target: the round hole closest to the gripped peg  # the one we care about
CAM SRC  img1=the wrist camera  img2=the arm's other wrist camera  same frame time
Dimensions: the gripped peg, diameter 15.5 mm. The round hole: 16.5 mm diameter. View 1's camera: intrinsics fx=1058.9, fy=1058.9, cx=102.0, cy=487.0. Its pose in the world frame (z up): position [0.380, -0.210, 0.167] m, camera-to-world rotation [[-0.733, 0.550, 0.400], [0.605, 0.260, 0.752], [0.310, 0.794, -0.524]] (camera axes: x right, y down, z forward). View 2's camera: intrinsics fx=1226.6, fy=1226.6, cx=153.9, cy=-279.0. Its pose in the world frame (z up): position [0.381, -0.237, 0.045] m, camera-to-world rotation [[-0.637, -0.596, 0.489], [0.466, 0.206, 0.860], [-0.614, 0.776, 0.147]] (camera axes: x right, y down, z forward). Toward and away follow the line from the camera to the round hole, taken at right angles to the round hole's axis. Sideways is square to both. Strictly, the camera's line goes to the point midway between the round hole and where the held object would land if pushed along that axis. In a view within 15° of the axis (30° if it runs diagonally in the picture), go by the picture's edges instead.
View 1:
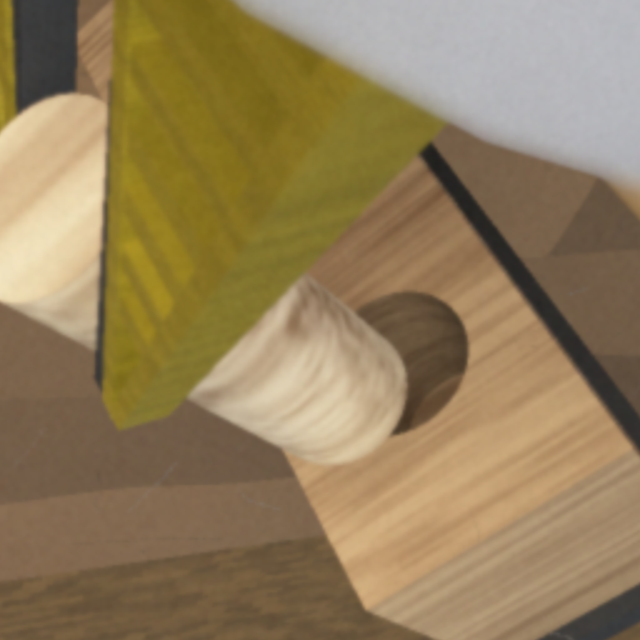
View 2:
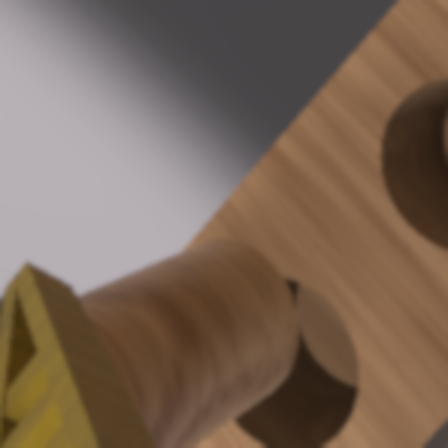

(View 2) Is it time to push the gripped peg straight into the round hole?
No. Tilt the gripped peg's tail end 3° closer to the camera, pivoting on its leading end. Shift the gripped peg 6 mm down in the image and 2 mm closer to the camera. Then guide it straight in.

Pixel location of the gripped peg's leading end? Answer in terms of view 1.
(336, 395)

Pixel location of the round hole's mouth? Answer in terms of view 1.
(391, 363)

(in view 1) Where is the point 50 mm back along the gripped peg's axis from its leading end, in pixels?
(45, 200)

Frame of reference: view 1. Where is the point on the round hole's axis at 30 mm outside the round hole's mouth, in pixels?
(252, 241)

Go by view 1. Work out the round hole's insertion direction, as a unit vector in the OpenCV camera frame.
[0.61, 0.26, 0.75]

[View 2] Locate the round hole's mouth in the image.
(282, 363)

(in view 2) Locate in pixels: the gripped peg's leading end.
(229, 318)

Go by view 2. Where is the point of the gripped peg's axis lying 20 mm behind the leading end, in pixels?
(129, 375)

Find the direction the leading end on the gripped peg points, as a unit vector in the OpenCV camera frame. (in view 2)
[0.51, 0.16, 0.85]

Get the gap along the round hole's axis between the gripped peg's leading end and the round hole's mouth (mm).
2 mm

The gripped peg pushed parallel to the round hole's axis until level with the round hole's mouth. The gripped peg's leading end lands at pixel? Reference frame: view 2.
(237, 314)

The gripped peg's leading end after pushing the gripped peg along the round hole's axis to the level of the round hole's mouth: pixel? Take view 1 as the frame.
(344, 401)
